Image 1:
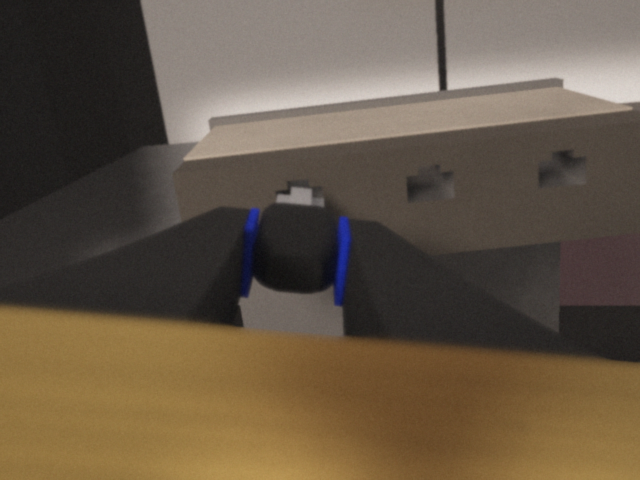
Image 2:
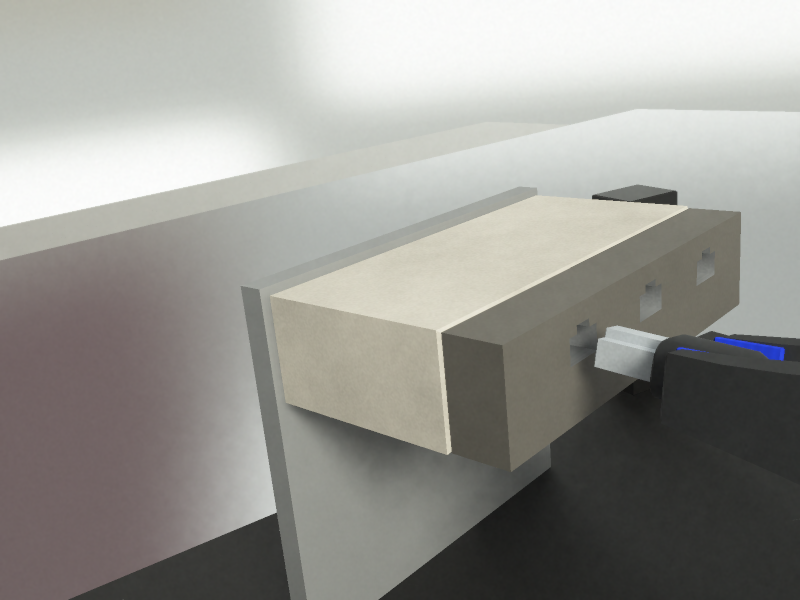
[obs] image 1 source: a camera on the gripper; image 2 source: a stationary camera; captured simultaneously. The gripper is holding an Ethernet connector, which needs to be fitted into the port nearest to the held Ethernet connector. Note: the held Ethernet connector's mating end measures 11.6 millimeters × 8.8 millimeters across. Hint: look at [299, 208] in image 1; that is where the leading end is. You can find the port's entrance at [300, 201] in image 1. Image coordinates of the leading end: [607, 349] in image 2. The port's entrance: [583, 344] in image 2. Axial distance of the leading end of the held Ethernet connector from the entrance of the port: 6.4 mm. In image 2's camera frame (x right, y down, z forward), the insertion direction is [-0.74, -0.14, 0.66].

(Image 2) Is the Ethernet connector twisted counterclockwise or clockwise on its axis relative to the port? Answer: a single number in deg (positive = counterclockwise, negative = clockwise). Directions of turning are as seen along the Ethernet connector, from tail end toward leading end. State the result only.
-12
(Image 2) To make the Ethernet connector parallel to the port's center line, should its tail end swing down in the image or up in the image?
up
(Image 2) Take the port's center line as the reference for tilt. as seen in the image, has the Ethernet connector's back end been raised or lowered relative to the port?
it's been lowered.
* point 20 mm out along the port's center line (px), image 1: [298, 225]
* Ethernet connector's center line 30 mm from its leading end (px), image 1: [295, 257]
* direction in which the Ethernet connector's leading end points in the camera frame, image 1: [0.00, -0.40, 0.92]
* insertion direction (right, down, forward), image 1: [-0.01, -0.34, 0.94]
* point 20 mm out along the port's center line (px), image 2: [662, 359]
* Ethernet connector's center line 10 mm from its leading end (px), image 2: [647, 359]
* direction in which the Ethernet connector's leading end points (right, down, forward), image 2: [-0.74, -0.19, 0.64]
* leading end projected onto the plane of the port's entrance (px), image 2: [583, 344]
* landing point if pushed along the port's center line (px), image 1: [300, 201]
